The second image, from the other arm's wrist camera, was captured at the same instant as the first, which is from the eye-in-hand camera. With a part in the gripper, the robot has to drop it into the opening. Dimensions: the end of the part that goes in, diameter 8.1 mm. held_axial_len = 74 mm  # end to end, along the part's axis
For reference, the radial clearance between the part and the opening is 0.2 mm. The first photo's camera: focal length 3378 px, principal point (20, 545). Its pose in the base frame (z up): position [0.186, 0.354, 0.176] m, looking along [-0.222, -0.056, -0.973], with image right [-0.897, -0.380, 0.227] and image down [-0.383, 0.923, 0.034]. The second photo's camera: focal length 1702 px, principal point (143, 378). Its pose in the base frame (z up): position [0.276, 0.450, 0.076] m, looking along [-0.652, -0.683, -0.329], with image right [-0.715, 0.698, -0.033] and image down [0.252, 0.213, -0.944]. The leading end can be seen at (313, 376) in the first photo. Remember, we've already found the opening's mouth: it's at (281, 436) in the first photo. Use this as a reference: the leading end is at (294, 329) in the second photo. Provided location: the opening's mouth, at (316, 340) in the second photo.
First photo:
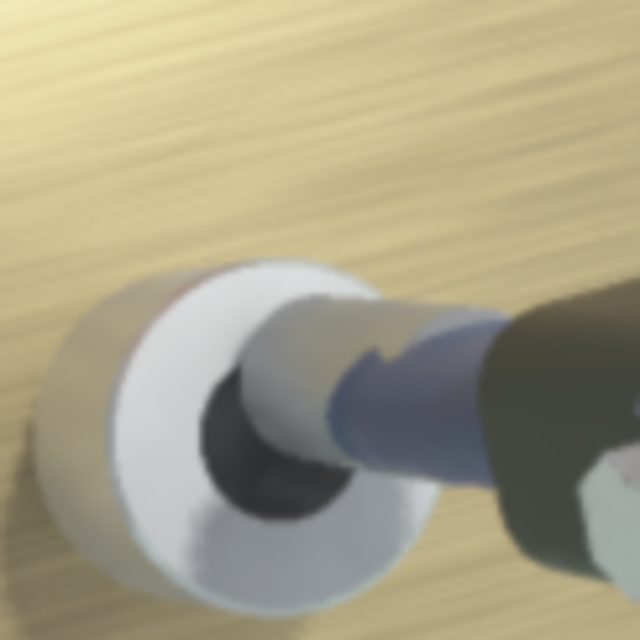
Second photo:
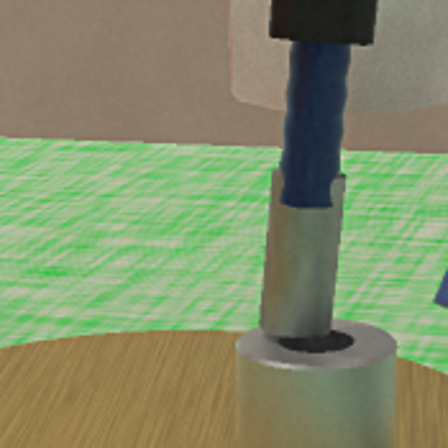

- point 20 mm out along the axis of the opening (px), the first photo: (420, 437)
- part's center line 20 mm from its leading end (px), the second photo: (311, 150)
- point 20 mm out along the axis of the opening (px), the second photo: (316, 161)
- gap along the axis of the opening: 1 mm
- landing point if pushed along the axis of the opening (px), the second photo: (294, 334)
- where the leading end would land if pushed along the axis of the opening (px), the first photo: (309, 376)
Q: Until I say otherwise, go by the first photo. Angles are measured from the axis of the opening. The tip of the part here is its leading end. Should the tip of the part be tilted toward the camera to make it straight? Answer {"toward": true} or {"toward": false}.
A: {"toward": false}
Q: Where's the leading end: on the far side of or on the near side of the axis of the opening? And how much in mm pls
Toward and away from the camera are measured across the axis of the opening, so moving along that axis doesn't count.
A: 2 mm to the far side
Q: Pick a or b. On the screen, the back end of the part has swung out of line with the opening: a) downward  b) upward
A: a
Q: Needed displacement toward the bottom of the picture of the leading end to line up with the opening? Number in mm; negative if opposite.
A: 3
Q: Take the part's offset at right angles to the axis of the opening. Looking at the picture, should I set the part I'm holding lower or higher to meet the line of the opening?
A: lower
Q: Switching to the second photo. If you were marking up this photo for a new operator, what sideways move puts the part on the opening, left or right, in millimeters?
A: Right, 2 mm
